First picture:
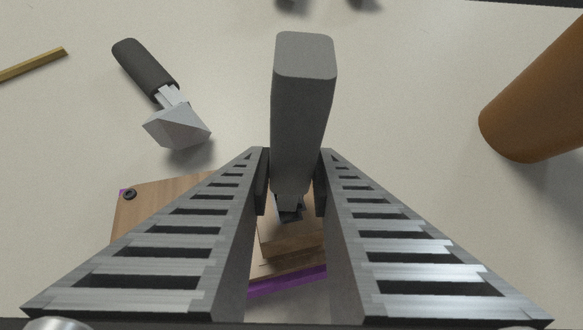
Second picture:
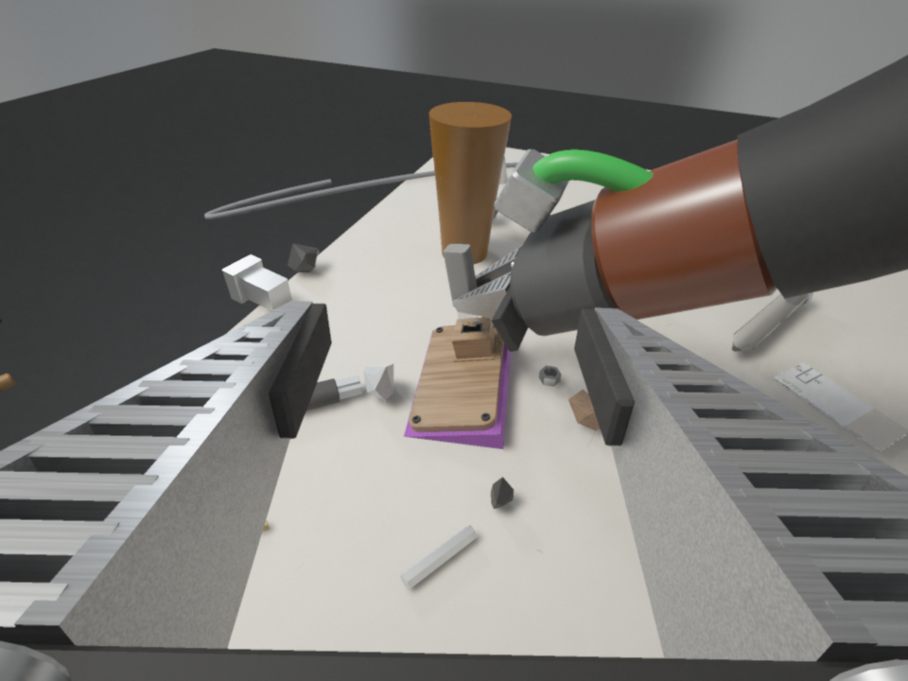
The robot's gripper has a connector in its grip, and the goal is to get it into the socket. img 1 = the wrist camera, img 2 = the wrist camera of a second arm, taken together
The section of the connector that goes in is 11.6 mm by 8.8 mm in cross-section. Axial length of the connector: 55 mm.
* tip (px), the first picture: (286, 196)
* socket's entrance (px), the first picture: (286, 204)
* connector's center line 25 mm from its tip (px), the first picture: (292, 154)
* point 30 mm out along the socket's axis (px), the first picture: (285, 153)
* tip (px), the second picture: (469, 322)
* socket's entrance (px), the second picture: (471, 328)
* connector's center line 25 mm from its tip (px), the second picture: (463, 290)
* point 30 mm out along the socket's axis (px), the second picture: (463, 291)
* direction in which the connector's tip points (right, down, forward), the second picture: [0.15, 0.80, 0.58]
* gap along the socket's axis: 4.2 mm
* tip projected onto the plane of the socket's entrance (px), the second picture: (470, 327)
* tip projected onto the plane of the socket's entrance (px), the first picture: (286, 202)
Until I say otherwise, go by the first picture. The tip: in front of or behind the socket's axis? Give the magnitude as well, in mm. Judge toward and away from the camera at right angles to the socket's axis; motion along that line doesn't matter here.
1.1 mm behind
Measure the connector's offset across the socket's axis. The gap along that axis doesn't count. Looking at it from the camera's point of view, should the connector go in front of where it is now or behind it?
front
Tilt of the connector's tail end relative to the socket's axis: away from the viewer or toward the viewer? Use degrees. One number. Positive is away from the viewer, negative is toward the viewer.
-1.8
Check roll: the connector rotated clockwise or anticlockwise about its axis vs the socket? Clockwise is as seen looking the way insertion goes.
clockwise
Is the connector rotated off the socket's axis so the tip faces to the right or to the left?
left
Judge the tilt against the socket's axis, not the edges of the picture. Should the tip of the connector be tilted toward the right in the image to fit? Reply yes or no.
yes
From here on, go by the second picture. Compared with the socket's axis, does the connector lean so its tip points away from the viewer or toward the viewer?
toward
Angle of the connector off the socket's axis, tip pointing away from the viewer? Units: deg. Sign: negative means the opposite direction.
-2.3
